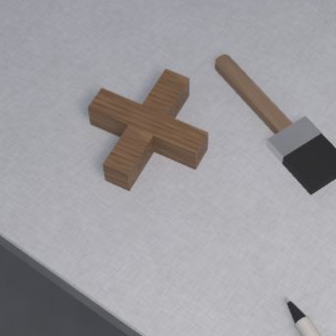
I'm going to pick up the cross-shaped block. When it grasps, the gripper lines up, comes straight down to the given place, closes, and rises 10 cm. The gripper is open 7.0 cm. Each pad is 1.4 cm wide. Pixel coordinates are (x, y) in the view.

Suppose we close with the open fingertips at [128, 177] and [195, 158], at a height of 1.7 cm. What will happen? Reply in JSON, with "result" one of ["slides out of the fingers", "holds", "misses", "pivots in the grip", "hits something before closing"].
{"result": "hits something before closing"}
